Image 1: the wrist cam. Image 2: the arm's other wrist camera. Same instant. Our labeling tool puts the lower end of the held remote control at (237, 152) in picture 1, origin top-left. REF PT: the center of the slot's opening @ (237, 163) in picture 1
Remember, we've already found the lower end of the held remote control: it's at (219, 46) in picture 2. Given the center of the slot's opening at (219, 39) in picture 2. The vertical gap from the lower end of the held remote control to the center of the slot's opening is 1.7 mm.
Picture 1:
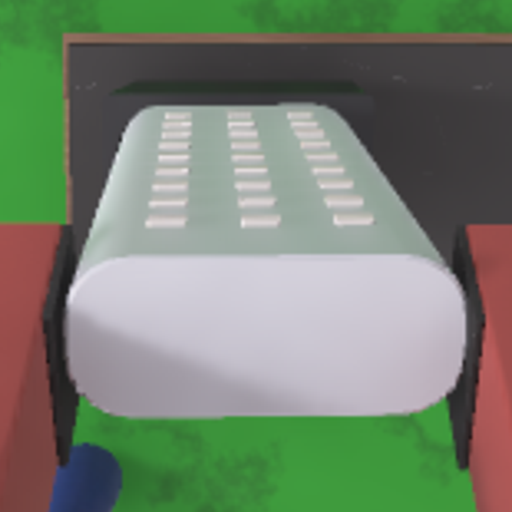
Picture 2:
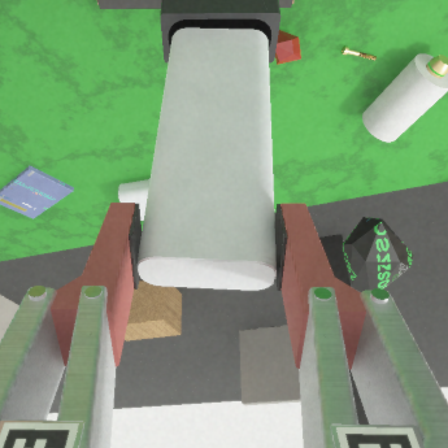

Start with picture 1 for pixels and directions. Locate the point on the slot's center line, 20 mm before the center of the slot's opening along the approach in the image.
(235, 174)
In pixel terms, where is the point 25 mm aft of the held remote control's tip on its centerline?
(240, 173)
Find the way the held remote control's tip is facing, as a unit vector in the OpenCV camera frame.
[-0.02, -0.25, 0.97]
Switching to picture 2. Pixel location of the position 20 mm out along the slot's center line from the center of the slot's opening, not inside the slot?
(220, 66)
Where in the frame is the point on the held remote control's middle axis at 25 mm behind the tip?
(217, 78)
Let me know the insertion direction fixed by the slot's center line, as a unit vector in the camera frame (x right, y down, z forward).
[0.01, -0.85, 0.53]
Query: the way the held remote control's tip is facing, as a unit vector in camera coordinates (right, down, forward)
[0.06, -0.81, 0.58]
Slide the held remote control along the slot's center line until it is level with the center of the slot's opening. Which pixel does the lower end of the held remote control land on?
(219, 43)
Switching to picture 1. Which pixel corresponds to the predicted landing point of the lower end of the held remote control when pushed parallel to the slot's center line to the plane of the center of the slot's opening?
(237, 151)
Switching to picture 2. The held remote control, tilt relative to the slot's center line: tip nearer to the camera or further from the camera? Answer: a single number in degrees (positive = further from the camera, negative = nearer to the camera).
+4
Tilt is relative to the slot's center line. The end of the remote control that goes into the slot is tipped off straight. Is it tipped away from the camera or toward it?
away
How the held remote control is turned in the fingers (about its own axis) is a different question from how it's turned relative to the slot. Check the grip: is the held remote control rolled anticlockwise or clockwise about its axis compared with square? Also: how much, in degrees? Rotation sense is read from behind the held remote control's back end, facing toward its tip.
0°
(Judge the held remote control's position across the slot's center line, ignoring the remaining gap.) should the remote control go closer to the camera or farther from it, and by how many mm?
closer to the camera, 3 mm
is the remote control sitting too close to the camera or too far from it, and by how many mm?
too far from the camera, 3 mm
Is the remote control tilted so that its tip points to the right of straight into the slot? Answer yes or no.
yes
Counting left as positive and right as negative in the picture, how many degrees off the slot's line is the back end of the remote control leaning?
3°
